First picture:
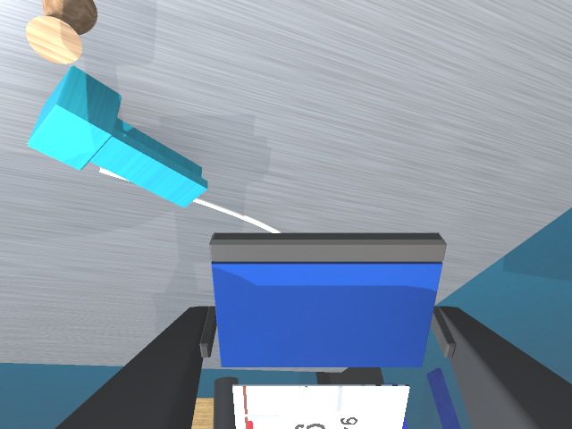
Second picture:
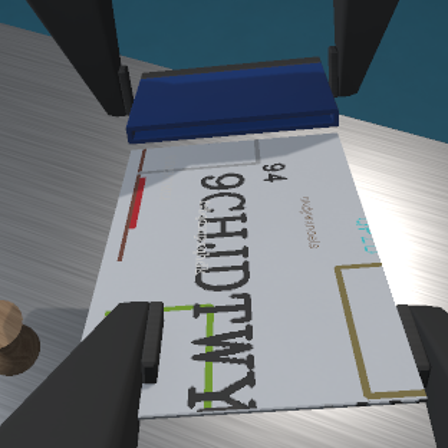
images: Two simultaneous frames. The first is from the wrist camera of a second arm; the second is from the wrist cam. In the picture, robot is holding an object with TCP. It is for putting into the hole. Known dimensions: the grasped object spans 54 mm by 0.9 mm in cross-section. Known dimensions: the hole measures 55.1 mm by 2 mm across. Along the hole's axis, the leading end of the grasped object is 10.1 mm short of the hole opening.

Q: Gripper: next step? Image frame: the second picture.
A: It's lined up and straight, so slide it straight in.
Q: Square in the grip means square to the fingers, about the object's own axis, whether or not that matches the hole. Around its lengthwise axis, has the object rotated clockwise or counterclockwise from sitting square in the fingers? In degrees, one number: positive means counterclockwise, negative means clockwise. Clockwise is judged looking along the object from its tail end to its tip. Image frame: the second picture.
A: 6.2
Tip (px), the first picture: [321, 385]
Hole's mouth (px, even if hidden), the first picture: [320, 360]
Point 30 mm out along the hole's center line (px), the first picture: [317, 427]
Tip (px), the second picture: [233, 142]
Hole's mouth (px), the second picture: [231, 127]
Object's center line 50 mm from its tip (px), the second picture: [236, 260]
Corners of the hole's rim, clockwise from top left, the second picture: [133, 132], [331, 115], [331, 121], [134, 138]
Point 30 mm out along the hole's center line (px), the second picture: [233, 183]
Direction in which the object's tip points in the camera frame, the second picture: [0.01, -0.48, 0.88]
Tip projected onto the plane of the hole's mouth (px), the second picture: [233, 125]
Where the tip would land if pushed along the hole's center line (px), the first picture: [322, 361]
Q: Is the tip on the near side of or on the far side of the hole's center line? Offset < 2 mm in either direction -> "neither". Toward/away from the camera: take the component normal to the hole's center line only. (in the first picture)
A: neither
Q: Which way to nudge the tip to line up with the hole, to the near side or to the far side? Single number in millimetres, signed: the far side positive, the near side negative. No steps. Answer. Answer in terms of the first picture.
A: 0.3
